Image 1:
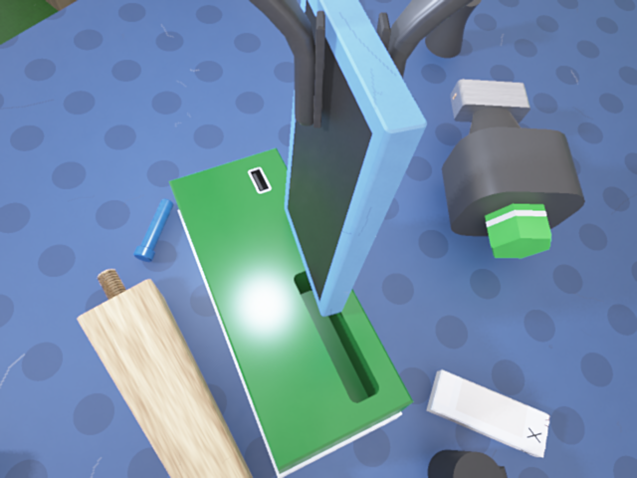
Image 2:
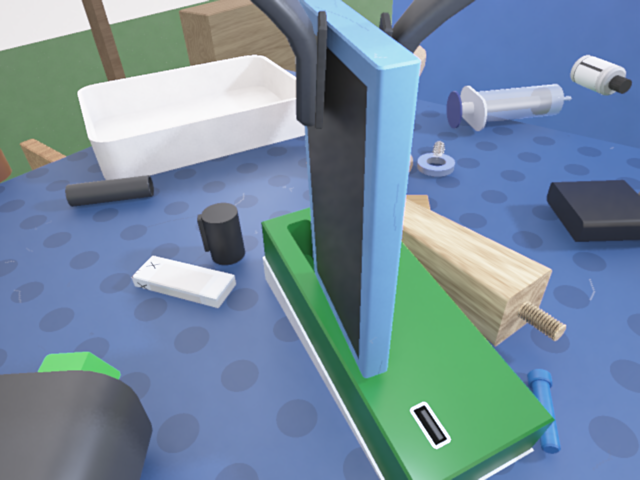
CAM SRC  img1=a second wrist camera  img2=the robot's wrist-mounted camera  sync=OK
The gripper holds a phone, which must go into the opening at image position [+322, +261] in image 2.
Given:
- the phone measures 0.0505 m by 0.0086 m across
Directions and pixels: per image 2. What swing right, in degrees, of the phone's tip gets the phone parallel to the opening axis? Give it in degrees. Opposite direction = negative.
-3
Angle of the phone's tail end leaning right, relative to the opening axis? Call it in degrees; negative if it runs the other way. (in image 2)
-3
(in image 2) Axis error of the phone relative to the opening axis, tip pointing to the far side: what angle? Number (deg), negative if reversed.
-1
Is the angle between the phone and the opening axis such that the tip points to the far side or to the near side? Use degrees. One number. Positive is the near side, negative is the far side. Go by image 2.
1
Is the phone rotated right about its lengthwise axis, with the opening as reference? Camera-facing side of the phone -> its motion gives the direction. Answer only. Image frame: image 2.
No
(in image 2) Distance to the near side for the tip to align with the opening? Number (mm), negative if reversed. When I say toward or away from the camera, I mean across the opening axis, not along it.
-29.0
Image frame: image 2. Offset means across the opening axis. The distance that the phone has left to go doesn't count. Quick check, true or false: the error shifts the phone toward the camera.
True
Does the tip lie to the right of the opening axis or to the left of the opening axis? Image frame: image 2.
Right
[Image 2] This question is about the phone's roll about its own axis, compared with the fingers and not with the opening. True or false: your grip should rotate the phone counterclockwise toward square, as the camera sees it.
False
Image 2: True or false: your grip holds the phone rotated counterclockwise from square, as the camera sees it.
True
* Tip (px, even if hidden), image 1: (311, 256)
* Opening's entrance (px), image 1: (333, 330)
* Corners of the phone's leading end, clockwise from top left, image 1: (285, 207), (302, 203), (341, 310), (322, 316)
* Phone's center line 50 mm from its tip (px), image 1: (327, 182)
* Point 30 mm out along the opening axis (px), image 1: (342, 299)
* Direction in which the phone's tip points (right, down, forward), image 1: [-0.11, 0.48, 0.87]
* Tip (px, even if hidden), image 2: (347, 316)
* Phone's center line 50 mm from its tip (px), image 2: (347, 209)
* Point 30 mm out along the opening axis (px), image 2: (323, 205)
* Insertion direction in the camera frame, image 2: [-0.01, 0.71, 0.70]
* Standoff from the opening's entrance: 2.4 mm
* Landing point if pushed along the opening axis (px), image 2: (347, 320)
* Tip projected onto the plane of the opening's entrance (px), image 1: (311, 258)
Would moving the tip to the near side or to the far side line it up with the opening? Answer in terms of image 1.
Near side
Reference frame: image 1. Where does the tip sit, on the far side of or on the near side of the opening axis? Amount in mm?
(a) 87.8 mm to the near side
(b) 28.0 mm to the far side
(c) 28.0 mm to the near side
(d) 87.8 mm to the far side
b
